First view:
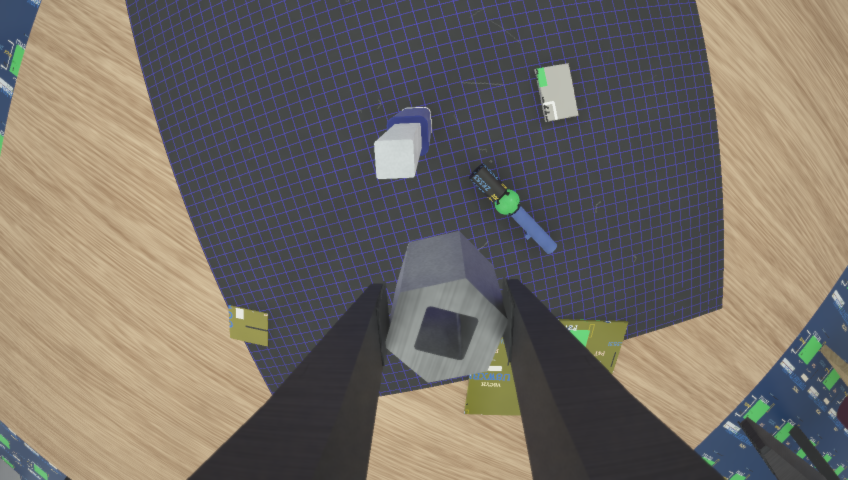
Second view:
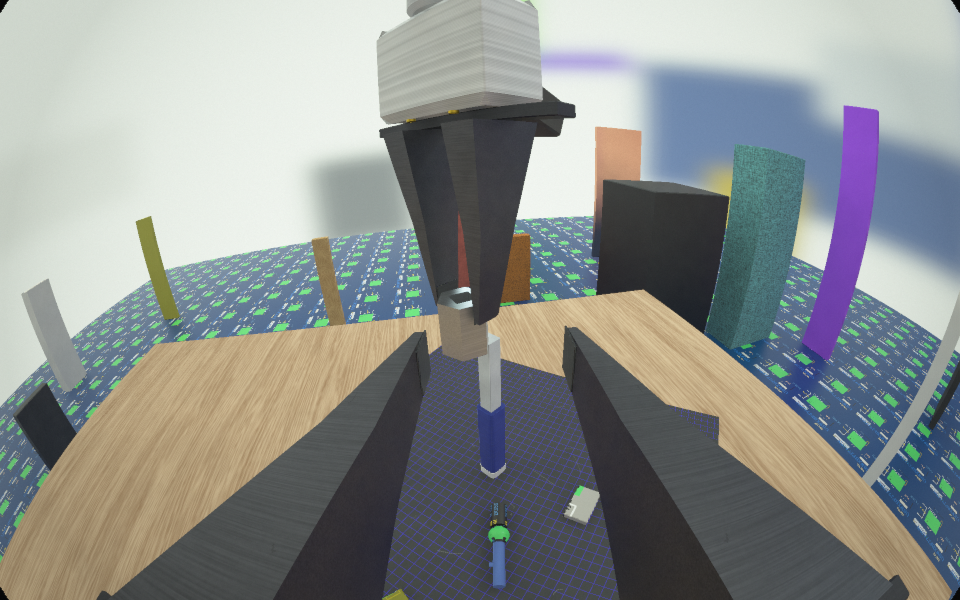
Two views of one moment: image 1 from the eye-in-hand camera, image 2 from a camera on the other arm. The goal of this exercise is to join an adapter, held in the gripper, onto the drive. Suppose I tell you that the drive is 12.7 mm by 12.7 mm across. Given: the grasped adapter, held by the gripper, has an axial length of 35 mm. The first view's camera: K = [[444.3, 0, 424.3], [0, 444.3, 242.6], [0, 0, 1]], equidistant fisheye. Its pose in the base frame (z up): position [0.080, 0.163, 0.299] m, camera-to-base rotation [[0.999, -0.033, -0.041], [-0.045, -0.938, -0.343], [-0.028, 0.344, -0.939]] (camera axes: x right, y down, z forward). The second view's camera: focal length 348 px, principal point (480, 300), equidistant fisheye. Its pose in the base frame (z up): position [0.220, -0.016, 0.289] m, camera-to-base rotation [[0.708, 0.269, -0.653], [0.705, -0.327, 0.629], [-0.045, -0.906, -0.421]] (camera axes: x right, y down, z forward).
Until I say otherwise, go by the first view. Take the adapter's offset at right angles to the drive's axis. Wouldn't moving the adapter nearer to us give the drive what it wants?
Yes

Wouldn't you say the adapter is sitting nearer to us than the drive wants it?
No

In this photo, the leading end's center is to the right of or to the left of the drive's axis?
right

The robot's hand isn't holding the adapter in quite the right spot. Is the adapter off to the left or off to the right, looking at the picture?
It's off to the right.

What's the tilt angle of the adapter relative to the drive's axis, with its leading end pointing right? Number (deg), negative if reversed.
0

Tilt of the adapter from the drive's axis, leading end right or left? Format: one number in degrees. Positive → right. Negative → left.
0

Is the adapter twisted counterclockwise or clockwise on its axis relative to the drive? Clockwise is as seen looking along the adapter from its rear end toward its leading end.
clockwise
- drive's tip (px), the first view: (394, 159)
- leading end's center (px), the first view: (444, 276)
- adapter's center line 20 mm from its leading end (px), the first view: (445, 306)
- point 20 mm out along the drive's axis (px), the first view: (387, 170)
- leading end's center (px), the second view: (466, 347)
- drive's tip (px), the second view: (488, 338)
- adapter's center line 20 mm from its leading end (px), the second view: (464, 319)
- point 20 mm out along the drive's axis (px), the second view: (487, 314)
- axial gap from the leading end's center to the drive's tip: 15.4 mm
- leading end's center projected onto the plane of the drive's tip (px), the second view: (467, 367)
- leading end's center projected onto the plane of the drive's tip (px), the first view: (443, 257)
